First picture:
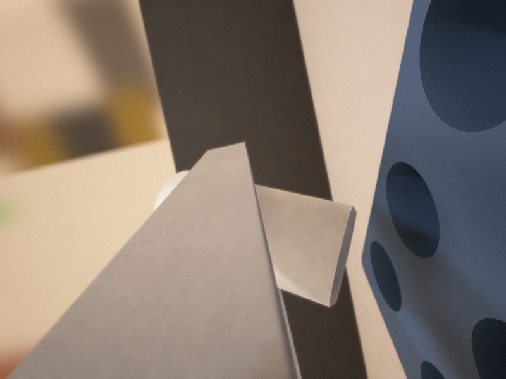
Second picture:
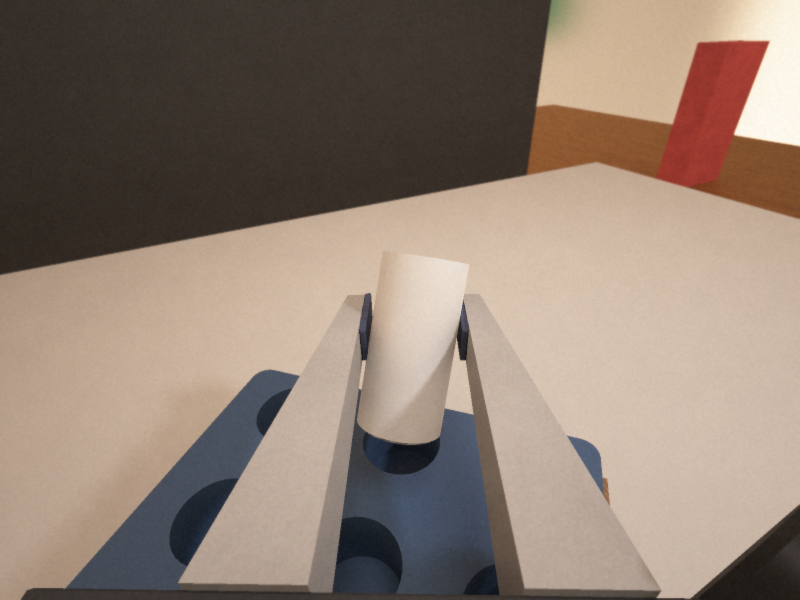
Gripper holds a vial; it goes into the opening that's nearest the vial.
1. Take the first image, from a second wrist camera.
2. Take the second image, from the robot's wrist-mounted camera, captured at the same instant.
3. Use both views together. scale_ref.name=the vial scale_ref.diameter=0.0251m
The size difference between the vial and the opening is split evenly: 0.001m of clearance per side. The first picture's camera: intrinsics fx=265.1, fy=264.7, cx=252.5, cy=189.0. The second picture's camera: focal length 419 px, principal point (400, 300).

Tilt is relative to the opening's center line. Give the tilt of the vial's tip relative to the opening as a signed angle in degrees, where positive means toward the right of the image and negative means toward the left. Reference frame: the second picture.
-11°
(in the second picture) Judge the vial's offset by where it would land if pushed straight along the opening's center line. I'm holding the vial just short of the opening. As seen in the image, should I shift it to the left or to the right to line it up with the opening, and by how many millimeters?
To the right, 1 mm
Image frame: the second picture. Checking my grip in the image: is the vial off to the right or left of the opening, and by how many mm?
Left, 1 mm
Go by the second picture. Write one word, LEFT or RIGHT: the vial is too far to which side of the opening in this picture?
LEFT
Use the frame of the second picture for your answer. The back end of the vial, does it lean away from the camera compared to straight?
Yes
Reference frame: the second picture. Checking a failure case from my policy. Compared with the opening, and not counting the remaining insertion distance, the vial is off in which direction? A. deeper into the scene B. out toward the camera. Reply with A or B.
B
